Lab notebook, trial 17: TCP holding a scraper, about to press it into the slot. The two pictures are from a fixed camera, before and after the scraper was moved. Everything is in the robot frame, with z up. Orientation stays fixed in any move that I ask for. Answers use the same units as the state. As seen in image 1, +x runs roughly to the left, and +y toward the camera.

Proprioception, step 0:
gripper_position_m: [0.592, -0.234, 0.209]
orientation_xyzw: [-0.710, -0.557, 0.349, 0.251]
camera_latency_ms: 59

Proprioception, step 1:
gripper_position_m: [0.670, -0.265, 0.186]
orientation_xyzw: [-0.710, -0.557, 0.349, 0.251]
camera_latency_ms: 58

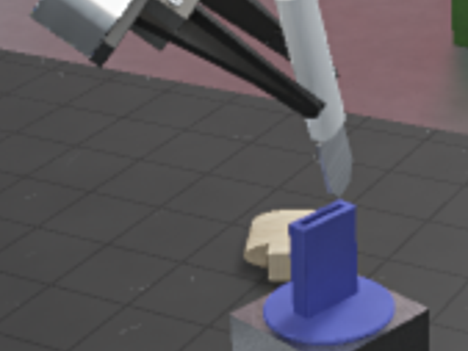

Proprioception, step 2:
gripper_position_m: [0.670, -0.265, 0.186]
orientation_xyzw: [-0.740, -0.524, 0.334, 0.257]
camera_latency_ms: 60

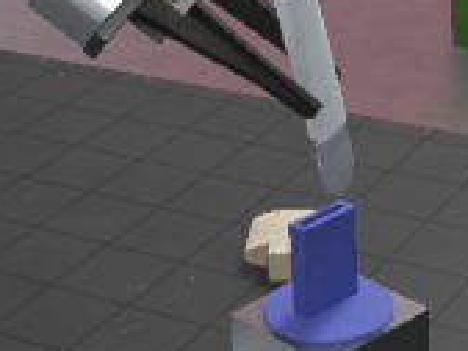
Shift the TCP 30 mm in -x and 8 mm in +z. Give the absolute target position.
[0.640, -0.265, 0.194]
